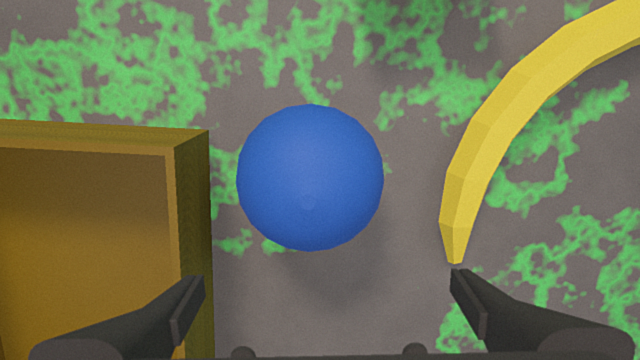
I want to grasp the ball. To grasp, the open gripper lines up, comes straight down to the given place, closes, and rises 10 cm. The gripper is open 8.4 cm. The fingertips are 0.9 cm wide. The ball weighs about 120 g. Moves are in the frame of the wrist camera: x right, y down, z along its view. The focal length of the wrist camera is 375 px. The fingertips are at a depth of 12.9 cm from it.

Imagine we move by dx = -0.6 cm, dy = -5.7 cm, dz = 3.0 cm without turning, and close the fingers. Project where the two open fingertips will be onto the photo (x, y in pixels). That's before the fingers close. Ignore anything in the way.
(211, 131) and (410, 125)

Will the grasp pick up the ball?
No

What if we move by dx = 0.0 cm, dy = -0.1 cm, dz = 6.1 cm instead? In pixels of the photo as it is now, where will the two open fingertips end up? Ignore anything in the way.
(242, 250) and (407, 246)

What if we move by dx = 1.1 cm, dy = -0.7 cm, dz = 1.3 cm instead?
(243, 256) and (465, 251)

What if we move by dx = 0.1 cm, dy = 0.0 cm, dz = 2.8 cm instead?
(227, 266) and (429, 261)

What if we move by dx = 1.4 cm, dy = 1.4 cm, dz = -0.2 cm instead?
(245, 327) and (494, 322)
